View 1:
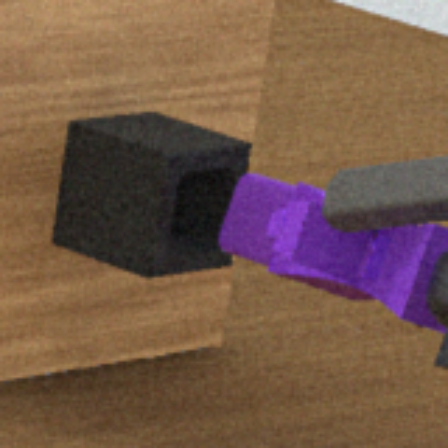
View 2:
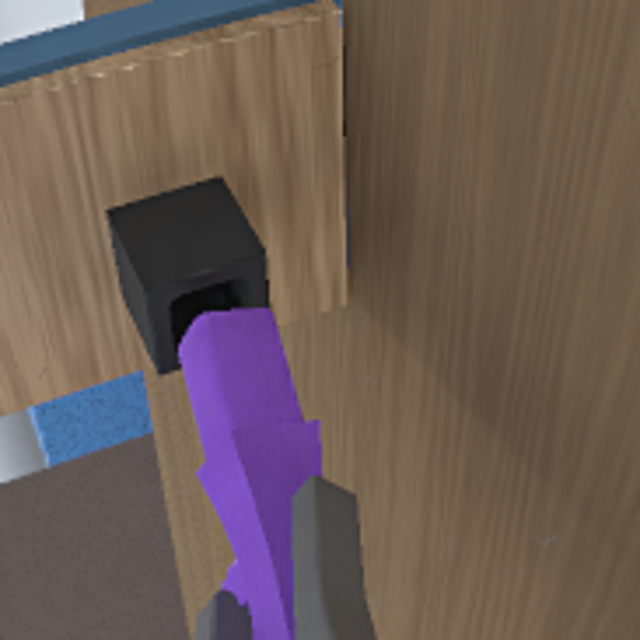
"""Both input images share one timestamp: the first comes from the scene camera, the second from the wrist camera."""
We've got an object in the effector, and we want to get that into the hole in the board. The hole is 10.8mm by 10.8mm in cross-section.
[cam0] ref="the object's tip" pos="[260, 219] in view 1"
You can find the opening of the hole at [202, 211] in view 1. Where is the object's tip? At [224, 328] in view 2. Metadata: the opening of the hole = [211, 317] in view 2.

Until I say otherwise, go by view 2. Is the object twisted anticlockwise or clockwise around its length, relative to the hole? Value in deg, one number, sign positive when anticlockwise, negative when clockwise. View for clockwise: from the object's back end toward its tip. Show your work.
Across its tip, its midline runs from [187, 331] to [260, 325]
Matched to the hole, that would run from [185, 337] to [263, 320]
So it's rolled about 17° clockwise
Answer: -17

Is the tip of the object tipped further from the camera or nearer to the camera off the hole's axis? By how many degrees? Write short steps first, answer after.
If it were straight, the object would be seen about 47° from end-on
It's seen about 66° from end-on
Its back end leans 66 - 47 = 19° further from the camera, so its tip points nearer to the camera
Answer: Nearer, 19 degrees

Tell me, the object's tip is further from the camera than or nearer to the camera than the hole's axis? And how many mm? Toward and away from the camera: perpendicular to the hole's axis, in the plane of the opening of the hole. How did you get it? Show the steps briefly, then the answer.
View 2: tip at [224, 328], hole at [211, 317]
View 1: tip at [260, 219], hole at [202, 211]
Let g be the gap along the axis, d the offset away from view 2's camera, and s the offset to the right in view 2
s ≈ 0.7 mm
In view 2 it looks 2.0 mm out along the axis: 0.73 g + 0.68 d = 2.0
In view 1 it looks 7.1 mm out along the axis: 0.79 g - 0.52 d + 0.32 s = 7.1
Solving: g = 6.2 mm, d = -3.8 mm
Answer: Nearer, 3.8 mm

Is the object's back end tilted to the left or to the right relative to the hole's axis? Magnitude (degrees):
Left, 11 degrees

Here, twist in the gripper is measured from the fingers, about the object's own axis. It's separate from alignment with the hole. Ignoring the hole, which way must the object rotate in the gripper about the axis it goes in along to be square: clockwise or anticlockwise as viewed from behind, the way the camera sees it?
clockwise

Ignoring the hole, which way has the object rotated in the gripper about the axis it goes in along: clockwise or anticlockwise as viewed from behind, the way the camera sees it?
anticlockwise
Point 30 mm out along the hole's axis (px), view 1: [392, 277]
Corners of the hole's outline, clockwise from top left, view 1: [179, 172], [237, 165], [224, 249], [166, 257]
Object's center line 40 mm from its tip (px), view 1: [437, 278]
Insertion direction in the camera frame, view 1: [-0.66, -0.28, 0.70]
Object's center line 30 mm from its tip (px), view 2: [287, 561]
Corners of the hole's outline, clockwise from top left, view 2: [166, 299], [249, 273], [254, 333], [176, 358]
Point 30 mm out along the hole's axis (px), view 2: [301, 490]
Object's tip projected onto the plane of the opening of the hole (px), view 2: [207, 296]
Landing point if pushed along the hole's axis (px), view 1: [222, 206]

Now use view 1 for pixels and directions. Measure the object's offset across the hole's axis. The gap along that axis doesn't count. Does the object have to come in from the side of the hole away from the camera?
Yes
